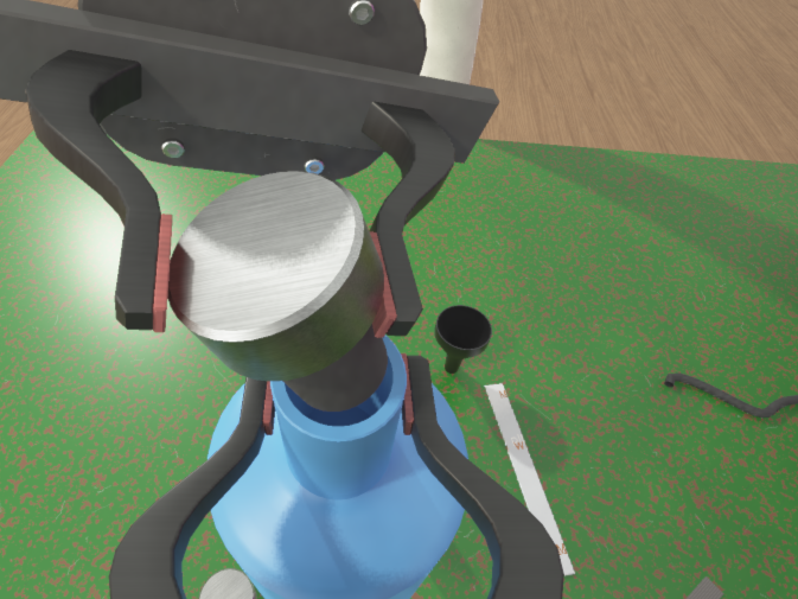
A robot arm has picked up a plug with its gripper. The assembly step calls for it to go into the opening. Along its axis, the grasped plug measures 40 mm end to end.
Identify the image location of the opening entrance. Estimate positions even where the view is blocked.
[338, 373]

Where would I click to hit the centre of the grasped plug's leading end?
[339, 363]

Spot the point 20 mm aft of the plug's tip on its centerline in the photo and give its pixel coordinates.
[305, 313]

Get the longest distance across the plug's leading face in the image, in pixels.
100 px

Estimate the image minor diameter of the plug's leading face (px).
85 px

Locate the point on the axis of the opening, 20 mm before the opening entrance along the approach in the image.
[338, 321]

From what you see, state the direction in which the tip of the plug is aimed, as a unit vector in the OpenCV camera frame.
[0.28, 0.58, 0.77]

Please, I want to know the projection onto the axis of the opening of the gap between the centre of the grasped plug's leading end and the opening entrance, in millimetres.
3.8 mm

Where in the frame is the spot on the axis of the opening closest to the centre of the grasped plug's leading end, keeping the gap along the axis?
[338, 365]

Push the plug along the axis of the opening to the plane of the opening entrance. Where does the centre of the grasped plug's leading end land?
[339, 372]

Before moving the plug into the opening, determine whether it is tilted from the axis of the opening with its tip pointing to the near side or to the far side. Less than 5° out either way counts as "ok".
ok

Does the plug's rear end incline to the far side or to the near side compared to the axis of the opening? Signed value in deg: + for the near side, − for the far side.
1.4

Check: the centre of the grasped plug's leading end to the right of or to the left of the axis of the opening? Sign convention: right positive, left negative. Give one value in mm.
0.1

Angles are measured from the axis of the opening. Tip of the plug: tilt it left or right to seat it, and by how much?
Left by 17.3°

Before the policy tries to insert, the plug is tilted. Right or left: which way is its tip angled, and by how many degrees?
Right, 17.3 degrees

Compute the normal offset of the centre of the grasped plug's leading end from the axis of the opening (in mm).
0.3 mm
